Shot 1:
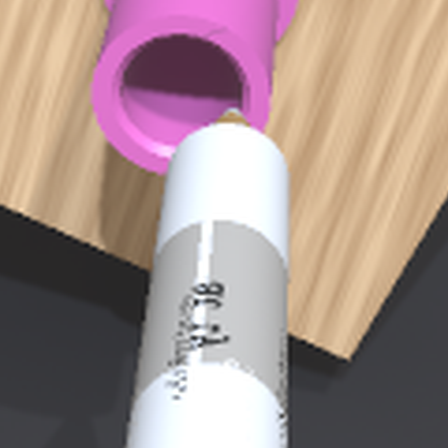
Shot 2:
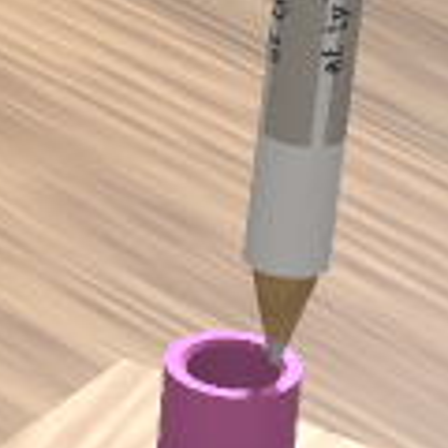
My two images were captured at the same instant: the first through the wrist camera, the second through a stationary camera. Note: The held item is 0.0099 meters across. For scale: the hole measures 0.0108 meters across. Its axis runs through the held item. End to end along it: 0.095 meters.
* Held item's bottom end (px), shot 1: (233, 112)
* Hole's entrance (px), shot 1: (181, 97)
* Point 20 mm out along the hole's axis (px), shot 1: (159, 221)
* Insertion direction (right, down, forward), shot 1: [0.06, -0.32, 0.95]
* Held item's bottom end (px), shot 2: (274, 362)
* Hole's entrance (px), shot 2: (233, 363)
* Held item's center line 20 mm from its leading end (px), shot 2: (293, 200)
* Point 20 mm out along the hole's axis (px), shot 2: (247, 207)
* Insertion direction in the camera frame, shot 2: [-0.04, 0.89, 0.46]
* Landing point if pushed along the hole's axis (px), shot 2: (273, 371)
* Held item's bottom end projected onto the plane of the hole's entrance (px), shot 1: (233, 105)
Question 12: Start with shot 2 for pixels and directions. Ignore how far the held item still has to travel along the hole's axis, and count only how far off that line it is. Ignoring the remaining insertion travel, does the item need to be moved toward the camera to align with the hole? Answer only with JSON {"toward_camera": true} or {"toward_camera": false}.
{"toward_camera": false}
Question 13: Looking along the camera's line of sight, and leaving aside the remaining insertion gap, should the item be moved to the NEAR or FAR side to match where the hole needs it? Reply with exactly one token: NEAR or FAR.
FAR
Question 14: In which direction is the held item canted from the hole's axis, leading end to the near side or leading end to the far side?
Near side
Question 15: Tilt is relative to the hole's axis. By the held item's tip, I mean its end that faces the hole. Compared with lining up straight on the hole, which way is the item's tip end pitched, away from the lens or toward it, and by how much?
Toward the lens, 4°
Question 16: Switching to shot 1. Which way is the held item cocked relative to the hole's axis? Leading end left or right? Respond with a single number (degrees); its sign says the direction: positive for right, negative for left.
-1
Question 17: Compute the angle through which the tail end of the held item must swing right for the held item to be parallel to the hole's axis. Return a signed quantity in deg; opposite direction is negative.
-1
